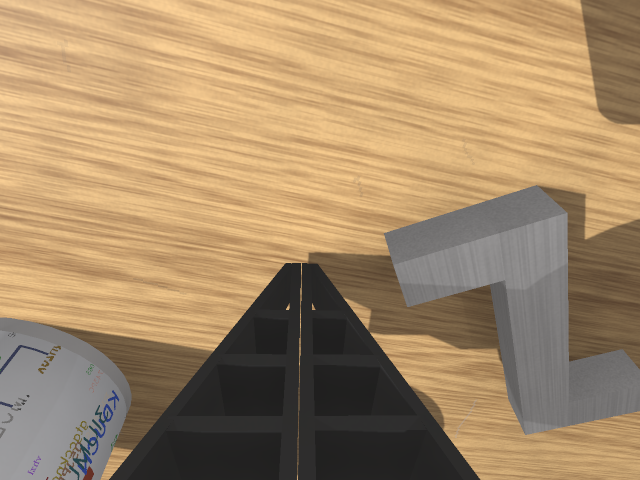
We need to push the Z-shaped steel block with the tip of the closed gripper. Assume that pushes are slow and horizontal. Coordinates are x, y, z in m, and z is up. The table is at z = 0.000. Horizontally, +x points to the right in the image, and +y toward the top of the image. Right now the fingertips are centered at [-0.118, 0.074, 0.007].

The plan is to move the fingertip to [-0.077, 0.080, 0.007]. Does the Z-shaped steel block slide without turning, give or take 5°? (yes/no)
no

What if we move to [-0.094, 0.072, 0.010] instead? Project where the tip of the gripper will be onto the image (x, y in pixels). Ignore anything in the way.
[392, 291]
